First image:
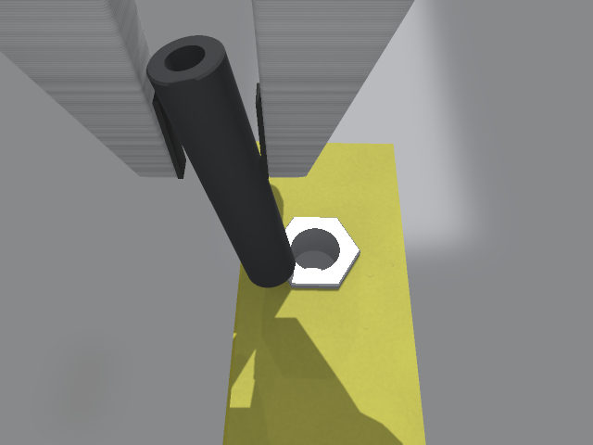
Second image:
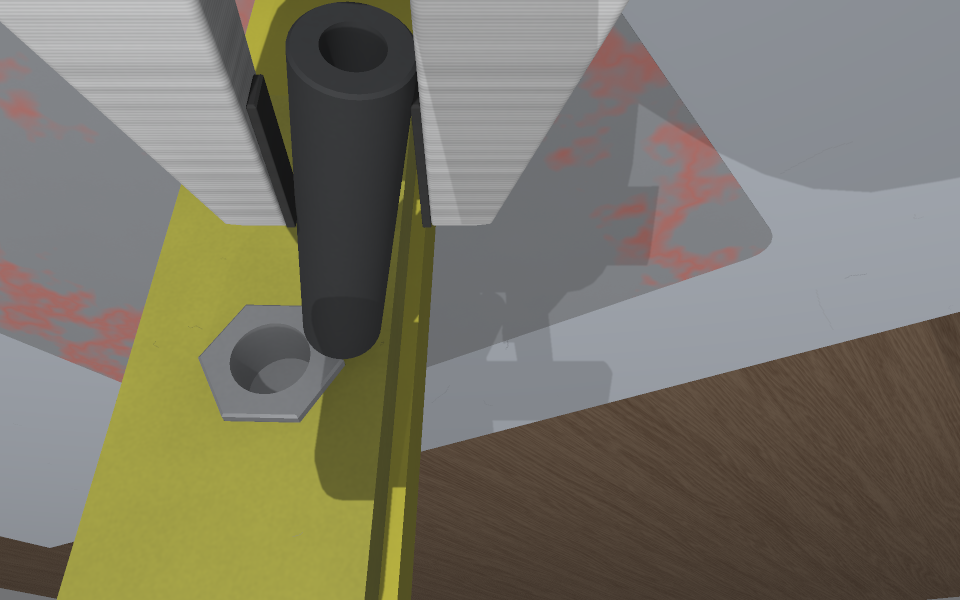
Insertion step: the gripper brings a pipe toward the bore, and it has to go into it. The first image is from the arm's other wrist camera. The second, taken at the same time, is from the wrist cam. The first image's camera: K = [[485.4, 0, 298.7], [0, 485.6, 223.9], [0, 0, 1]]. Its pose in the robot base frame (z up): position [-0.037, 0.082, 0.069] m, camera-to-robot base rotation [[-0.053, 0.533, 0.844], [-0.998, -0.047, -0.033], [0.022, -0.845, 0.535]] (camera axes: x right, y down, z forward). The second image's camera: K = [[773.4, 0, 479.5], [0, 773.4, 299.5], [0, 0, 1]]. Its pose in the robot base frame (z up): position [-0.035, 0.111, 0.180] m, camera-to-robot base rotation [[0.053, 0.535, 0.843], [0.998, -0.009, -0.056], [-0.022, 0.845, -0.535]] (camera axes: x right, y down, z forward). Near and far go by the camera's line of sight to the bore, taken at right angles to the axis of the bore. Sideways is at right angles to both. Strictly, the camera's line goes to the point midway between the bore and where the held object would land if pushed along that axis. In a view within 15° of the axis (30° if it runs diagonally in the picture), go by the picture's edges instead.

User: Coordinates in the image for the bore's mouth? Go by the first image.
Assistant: [315, 249]
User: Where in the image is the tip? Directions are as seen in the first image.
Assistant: [270, 265]
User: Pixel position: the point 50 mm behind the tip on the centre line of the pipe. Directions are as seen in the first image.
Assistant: [199, 93]
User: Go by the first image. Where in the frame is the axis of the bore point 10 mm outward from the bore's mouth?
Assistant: [316, 227]
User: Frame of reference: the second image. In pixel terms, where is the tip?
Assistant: [342, 323]
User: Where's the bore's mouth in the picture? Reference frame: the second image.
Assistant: [270, 357]
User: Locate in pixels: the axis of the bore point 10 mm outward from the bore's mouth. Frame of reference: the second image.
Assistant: [253, 323]
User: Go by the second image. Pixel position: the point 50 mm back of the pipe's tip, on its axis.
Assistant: [351, 96]
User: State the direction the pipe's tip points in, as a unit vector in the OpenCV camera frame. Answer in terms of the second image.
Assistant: [-0.17, 0.46, 0.87]
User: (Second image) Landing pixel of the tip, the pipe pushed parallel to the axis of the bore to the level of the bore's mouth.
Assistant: [343, 327]
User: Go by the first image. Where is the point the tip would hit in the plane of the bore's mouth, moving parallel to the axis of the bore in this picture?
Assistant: [271, 268]
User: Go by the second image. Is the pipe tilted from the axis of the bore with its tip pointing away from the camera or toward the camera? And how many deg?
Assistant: Away, 8°
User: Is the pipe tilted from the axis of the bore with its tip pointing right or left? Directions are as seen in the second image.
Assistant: Left
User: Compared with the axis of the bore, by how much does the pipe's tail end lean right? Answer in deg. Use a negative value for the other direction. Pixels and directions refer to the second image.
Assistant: 7
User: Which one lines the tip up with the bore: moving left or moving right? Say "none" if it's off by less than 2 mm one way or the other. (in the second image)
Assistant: Left
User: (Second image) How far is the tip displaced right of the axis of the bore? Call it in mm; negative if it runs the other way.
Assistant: 11.7
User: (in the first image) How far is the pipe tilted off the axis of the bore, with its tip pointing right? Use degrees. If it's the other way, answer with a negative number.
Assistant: 10
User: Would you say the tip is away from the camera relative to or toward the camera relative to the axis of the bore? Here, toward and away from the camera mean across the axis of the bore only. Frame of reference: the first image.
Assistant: Toward
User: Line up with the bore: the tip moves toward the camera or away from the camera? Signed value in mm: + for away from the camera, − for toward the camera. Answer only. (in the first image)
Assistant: 4.9
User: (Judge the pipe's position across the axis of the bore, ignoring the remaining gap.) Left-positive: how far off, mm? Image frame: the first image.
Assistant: 10.6 mm
